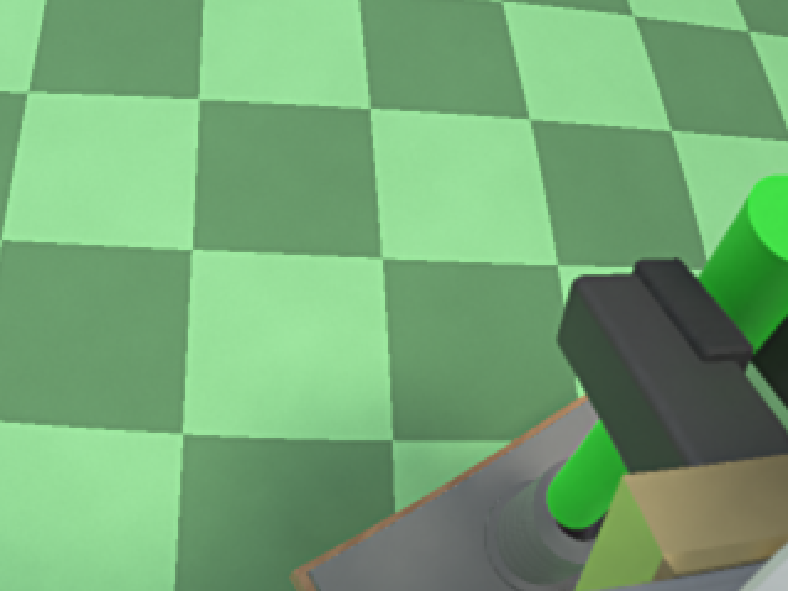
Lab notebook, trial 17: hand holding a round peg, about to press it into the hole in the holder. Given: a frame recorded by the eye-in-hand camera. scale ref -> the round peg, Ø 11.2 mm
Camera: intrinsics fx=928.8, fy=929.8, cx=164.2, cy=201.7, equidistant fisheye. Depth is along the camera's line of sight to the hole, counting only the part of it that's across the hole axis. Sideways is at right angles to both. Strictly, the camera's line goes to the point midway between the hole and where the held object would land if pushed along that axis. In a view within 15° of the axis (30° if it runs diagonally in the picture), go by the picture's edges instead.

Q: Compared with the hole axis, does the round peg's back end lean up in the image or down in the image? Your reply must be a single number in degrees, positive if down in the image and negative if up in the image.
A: -6
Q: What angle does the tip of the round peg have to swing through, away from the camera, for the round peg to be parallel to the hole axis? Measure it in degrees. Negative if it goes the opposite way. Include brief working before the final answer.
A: If it were straight, the round peg would be seen about 28° from end-on
It's seen about 24° from end-on
Its back end leans 28 - 24 = 4° toward the camera, so its tip points away from the camera
Answer: -4
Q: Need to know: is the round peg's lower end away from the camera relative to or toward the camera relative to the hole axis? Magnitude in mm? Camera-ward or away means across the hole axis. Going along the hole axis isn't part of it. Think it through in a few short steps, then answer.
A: Tip at [576, 498], hole at [583, 509]
Gap along the axis ≈ 8.5 mm
Pushed straight in, it lands at [558, 510]
Its miss has a component of 21.5 px toward the camera
Scale that way ≈ 4.7 px/mm
Offset = 21.5 / 4.7 = 4.6 mm
Answer: toward, 4.6 mm
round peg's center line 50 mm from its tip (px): [675, 381]
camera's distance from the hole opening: 18.5 cm
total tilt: 7°
